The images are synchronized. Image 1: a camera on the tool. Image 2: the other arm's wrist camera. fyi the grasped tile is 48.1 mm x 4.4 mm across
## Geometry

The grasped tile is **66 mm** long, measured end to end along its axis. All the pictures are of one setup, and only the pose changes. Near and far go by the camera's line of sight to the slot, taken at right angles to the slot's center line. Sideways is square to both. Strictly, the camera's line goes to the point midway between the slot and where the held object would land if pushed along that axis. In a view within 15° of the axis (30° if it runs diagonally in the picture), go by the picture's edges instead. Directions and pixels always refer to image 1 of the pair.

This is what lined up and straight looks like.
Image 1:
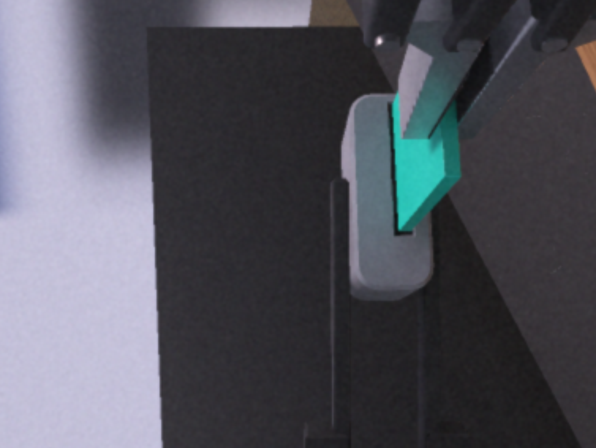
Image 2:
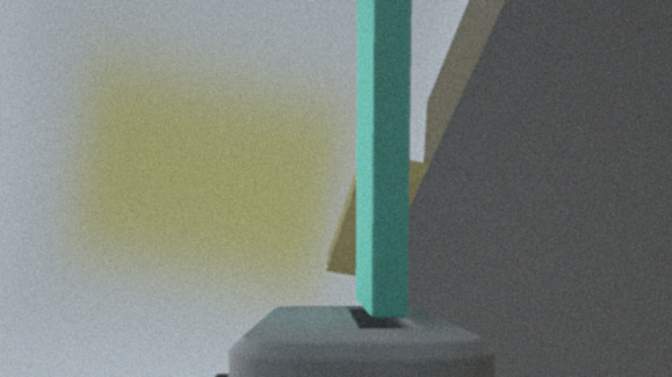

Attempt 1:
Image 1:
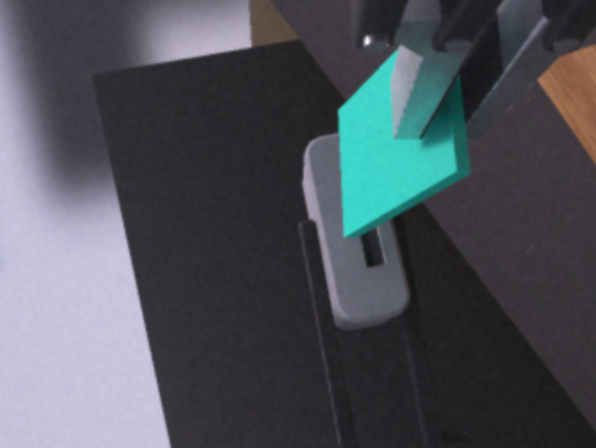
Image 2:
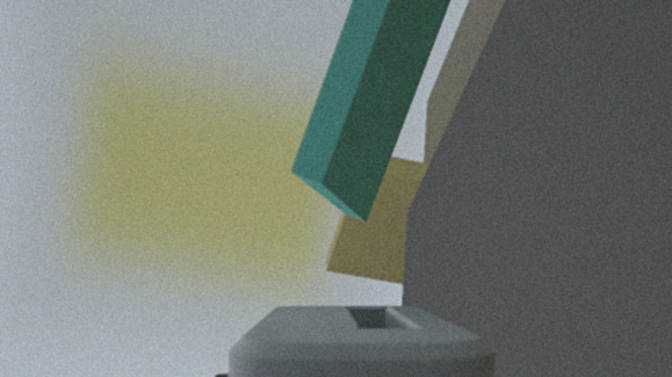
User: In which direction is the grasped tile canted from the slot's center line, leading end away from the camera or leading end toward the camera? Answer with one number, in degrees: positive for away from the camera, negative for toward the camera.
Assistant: -9.9
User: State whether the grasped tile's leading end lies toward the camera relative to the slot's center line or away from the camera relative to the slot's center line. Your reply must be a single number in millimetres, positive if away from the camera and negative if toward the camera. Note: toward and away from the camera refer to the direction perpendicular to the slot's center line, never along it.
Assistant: 3
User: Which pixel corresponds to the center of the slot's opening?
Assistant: (362, 201)
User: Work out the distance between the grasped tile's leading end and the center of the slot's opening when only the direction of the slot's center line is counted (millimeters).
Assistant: 17 mm

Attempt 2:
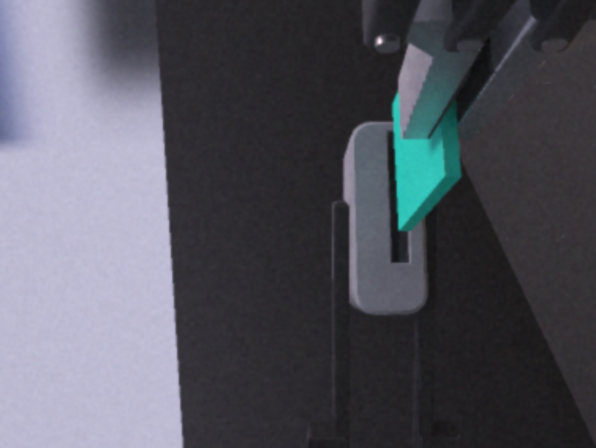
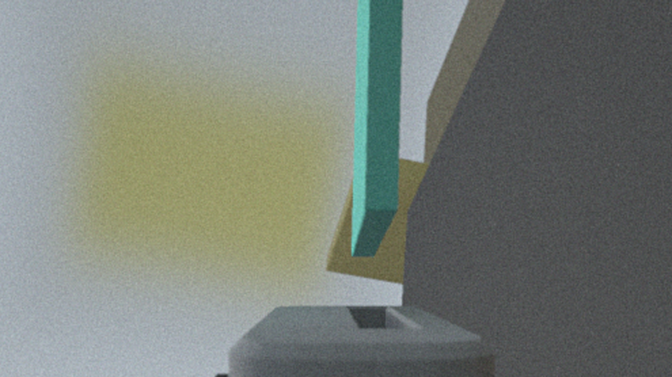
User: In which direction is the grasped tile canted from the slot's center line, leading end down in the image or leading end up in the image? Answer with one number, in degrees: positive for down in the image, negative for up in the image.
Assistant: 6.6
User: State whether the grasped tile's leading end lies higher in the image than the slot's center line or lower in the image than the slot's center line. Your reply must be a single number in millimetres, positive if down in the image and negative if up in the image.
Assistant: -9
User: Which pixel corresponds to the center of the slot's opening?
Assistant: (398, 196)
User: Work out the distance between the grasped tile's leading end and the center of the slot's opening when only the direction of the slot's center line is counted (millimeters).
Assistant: 12 mm
